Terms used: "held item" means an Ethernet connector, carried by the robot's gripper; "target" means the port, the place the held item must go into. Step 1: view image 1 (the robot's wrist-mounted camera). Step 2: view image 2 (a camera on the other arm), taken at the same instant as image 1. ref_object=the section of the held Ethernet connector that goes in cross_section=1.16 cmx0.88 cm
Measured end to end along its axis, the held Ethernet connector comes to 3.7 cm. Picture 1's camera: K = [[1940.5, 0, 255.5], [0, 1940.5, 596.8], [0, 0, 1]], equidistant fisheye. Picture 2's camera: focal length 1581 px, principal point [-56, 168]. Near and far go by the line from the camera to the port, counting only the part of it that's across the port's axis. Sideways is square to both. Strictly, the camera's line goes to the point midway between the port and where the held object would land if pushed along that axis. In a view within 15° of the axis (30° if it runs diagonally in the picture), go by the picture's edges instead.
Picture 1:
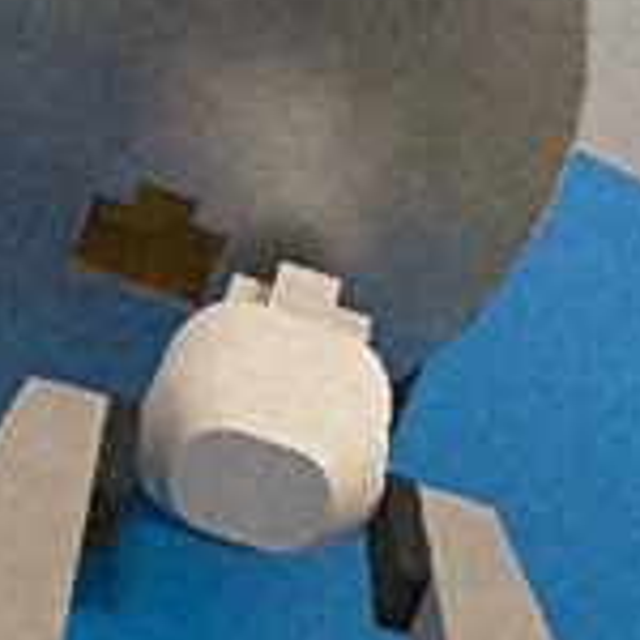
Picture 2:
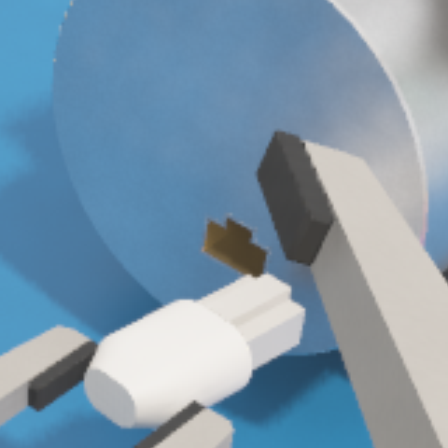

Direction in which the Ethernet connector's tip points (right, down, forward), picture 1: [0.09, -0.41, 0.91]
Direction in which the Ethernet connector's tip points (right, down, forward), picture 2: [0.77, -0.30, 0.57]
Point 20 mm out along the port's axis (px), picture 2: [159, 303]
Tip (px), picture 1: [291, 331]
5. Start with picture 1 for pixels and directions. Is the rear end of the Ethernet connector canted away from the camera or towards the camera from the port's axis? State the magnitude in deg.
Towards, 4°
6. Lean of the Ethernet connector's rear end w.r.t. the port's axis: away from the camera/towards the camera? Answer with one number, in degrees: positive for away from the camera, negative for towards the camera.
-4
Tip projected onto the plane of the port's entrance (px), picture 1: [290, 303]
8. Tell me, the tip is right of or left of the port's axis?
Right
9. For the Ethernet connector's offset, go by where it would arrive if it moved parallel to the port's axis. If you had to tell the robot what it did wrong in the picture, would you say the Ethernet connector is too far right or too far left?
I'd say it's too far right.
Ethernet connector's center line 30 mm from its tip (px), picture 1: [259, 454]
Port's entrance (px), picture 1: [148, 250]
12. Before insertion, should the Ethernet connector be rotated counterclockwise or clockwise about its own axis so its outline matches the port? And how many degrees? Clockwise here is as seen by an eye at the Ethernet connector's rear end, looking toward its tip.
Clockwise, 3°
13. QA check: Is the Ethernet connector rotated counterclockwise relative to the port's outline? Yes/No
Yes
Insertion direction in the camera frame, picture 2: [0.70, -0.38, 0.60]
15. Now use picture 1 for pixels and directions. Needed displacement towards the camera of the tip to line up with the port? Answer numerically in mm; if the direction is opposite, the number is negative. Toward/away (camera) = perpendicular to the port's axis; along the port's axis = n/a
+3.9
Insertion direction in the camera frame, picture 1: [0.01, -0.47, 0.88]
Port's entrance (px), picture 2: [234, 251]
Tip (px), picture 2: [274, 308]
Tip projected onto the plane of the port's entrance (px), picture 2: [299, 289]
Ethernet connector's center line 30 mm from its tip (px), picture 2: [142, 379]
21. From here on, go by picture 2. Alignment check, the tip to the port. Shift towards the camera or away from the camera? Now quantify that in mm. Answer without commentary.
Away, 6.5 mm
